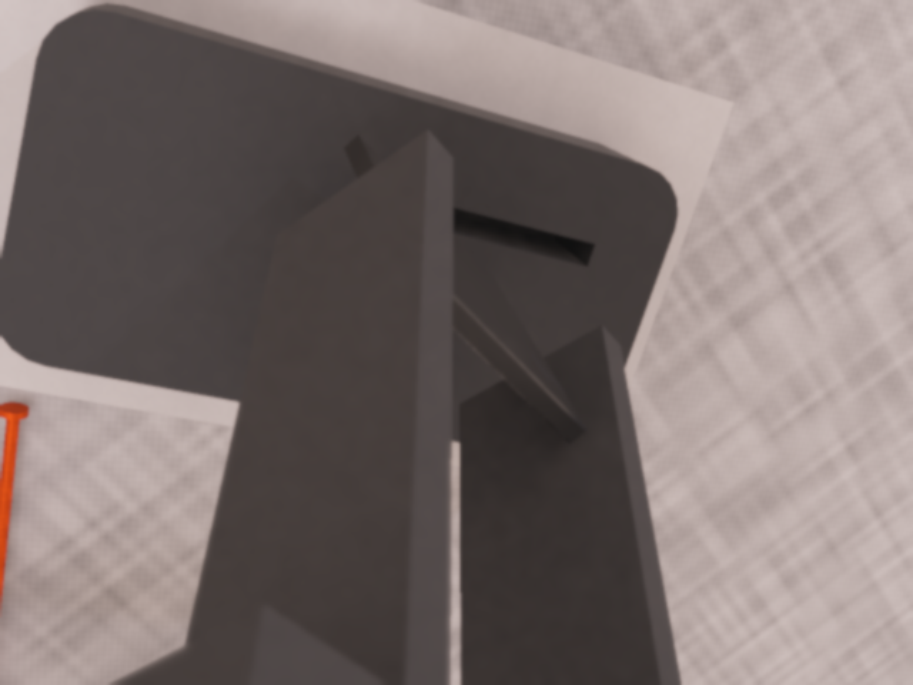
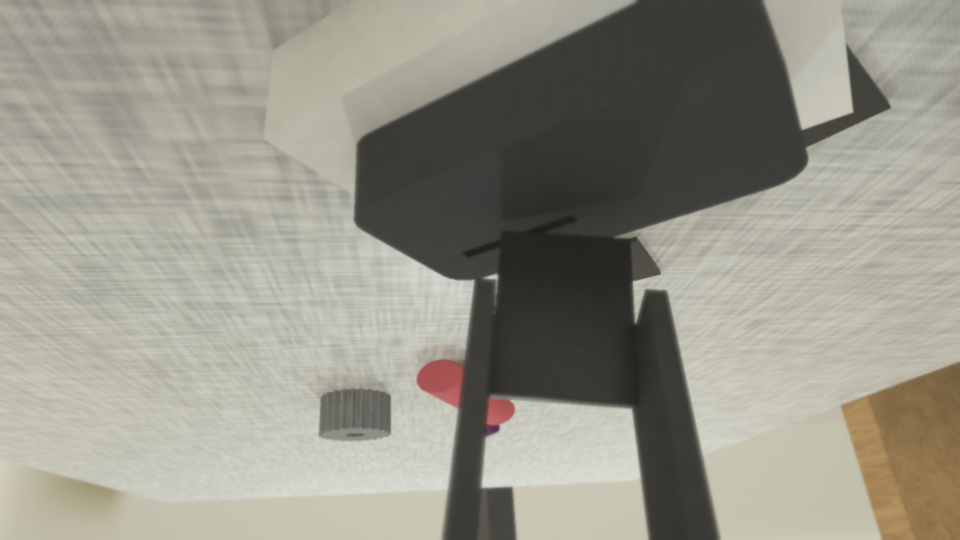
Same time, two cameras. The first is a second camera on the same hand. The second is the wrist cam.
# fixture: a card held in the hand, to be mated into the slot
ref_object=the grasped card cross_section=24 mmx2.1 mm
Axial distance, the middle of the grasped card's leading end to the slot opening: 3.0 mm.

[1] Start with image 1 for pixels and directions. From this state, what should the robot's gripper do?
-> Swing the card's back end 9 degrees up in the image, pivoting on its leading end. Roll it 32 degrees counterclockwise, as seen from its back end. Shift the card 9 mm right and 3 mm down in the image. Then push it straight in.
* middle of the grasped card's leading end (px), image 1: (422, 215)
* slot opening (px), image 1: (496, 231)
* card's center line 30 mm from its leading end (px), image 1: (495, 349)
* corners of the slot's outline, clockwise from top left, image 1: (398, 193), (595, 243), (587, 266), (391, 218)
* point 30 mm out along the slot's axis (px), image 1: (582, 312)
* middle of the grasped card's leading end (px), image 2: (564, 236)
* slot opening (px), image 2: (517, 237)
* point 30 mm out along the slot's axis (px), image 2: (531, 387)
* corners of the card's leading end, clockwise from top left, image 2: (501, 229), (630, 237), (628, 243), (500, 236)
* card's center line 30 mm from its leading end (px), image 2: (563, 390)
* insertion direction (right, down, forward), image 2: [-0.06, -0.90, 0.43]
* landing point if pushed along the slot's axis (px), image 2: (563, 222)
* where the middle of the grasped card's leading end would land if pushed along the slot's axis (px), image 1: (417, 209)
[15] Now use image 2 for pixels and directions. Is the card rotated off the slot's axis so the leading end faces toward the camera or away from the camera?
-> away
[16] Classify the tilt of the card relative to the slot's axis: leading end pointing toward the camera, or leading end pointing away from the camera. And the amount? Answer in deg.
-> away, 6 degrees
